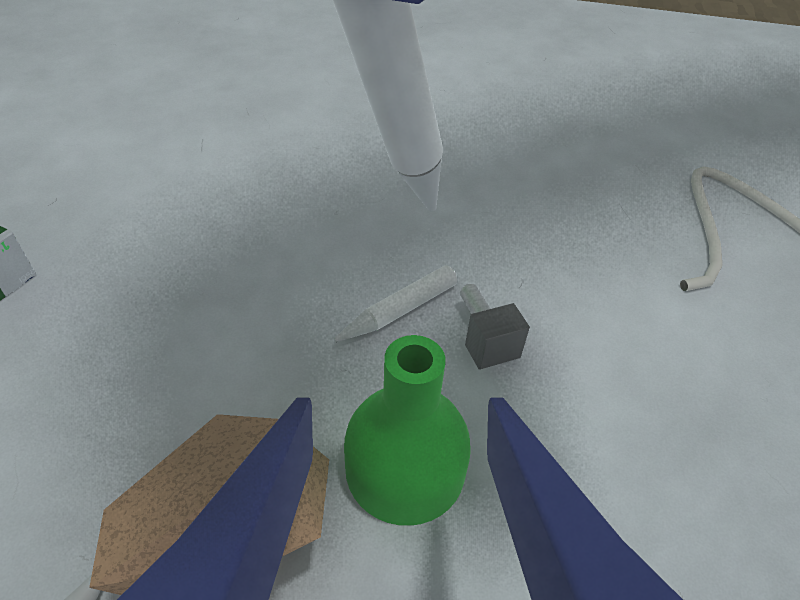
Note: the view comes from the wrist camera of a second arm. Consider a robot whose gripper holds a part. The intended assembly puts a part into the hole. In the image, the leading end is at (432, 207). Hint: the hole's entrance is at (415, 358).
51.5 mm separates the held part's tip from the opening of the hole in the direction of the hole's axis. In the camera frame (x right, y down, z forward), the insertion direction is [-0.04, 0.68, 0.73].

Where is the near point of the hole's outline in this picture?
(413, 373)
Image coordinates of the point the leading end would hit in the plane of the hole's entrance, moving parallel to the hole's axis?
(417, 358)
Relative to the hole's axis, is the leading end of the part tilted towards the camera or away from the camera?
Away
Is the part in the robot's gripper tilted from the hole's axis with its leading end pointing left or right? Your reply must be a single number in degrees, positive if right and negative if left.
12
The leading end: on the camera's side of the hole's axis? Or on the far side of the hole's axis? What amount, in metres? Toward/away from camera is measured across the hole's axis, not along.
Far side, 0.0003 m
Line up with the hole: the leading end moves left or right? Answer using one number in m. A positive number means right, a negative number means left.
-0.0007
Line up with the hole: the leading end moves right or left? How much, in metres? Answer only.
Left, 0.0007 m
